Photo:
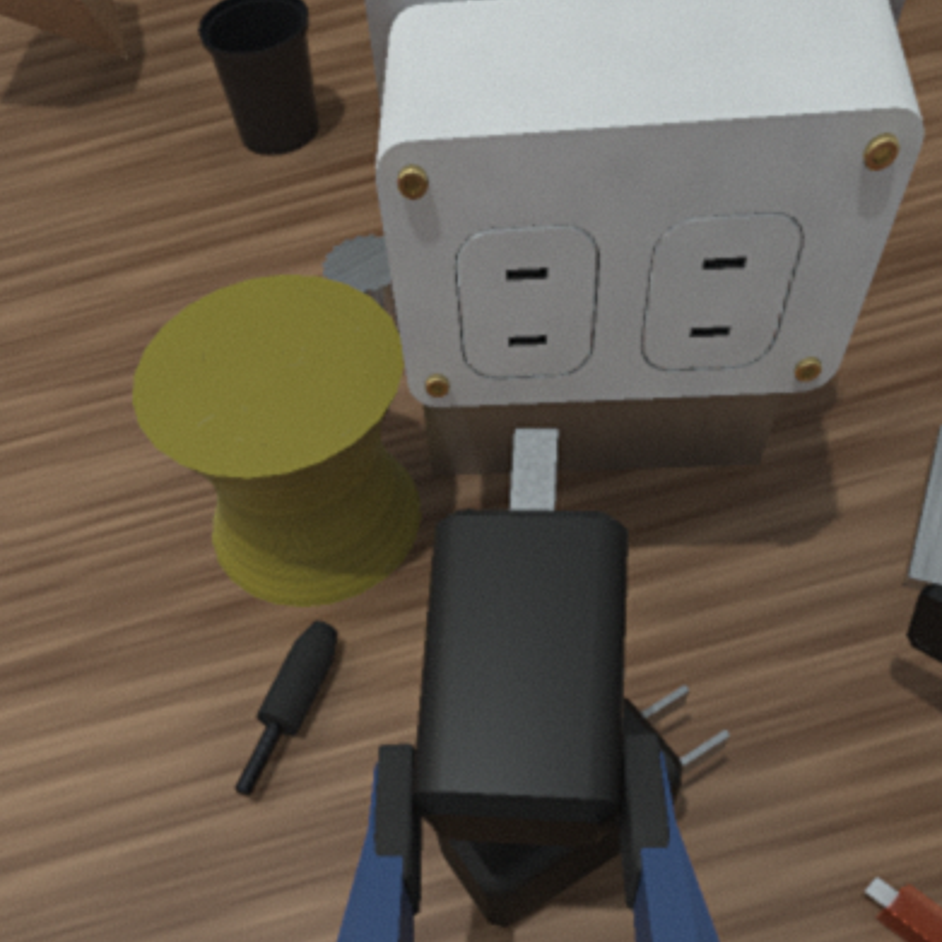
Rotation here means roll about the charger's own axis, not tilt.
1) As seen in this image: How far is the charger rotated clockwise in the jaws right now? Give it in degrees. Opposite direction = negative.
-1

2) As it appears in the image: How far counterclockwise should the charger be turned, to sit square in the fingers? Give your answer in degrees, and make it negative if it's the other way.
-1
